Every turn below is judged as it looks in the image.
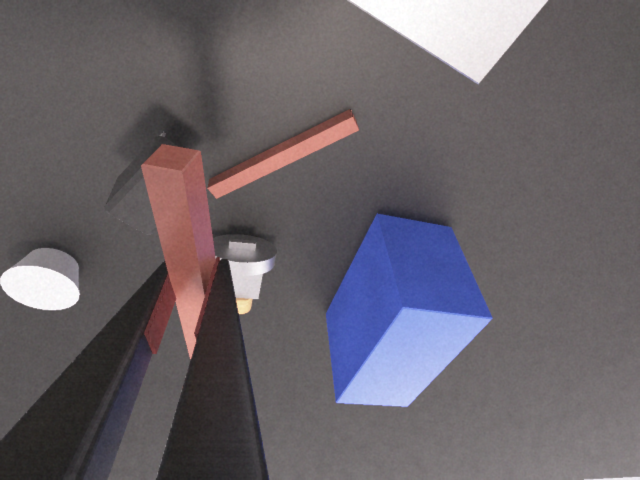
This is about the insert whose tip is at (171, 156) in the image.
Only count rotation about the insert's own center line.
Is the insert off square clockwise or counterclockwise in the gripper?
clockwise
